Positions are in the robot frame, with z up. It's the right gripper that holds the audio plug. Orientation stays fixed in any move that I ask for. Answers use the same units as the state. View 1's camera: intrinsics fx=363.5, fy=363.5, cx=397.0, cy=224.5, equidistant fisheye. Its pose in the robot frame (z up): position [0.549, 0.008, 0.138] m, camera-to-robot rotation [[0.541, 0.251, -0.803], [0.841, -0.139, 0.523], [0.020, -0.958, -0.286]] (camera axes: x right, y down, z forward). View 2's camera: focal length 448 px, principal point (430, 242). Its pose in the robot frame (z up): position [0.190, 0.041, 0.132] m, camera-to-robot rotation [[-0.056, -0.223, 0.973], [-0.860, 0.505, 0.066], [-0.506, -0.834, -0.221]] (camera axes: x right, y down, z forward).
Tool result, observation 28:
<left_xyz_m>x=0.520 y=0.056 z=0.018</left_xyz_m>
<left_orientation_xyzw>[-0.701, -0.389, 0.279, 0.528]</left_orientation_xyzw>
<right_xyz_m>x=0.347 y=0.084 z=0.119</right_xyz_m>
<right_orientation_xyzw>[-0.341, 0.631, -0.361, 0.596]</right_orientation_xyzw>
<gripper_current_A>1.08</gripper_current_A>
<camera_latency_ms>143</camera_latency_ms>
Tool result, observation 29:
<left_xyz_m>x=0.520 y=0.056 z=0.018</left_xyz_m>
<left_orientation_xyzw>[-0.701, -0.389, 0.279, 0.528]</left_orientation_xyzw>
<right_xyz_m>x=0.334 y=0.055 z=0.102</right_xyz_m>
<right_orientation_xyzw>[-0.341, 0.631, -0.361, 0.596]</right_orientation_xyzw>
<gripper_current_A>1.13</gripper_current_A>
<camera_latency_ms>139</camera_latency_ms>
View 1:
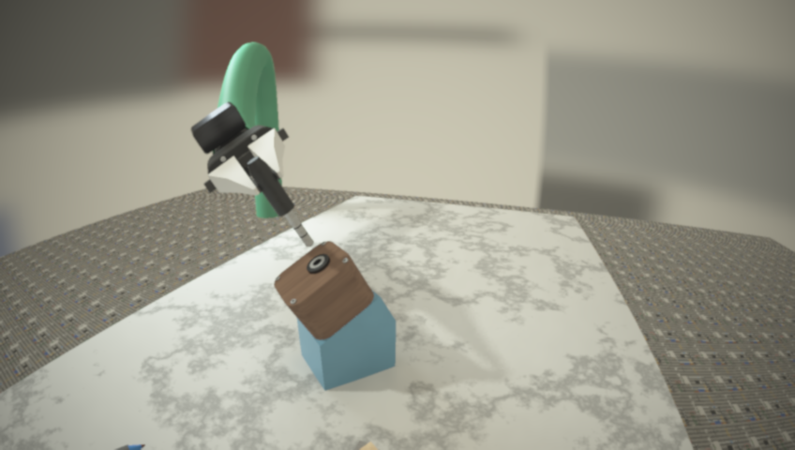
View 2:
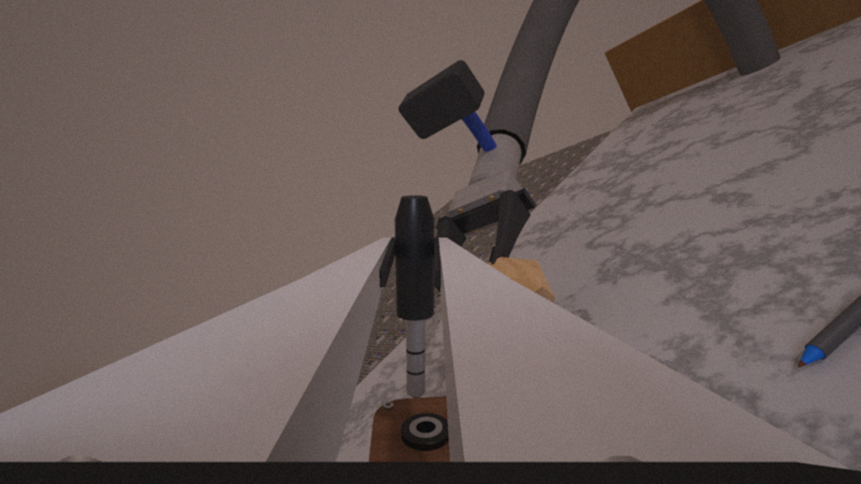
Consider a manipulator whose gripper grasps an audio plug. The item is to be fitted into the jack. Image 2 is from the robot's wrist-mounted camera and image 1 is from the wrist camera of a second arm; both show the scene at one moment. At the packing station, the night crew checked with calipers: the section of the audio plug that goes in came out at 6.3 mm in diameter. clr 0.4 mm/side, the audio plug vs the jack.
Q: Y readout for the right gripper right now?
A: 0.055
